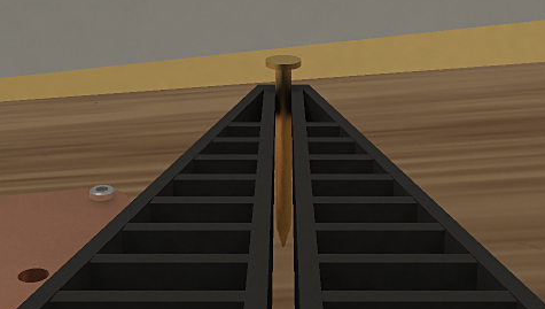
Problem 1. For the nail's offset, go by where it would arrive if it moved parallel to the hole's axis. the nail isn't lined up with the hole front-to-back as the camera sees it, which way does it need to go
forward, toward the camera
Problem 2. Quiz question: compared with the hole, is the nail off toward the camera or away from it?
Away from it
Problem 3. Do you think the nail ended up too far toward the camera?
No
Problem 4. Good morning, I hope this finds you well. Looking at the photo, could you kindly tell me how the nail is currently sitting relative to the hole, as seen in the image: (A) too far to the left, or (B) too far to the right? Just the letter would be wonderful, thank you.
B
